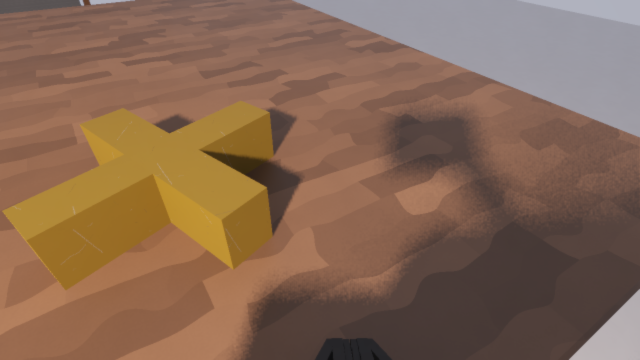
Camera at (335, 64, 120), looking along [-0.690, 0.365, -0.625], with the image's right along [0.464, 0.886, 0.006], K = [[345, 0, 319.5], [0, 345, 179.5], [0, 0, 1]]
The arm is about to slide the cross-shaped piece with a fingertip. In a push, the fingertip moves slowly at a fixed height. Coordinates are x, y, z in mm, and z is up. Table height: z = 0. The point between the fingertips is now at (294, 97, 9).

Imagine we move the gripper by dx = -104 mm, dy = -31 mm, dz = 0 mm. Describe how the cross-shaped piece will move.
It slides along with almost no turn.
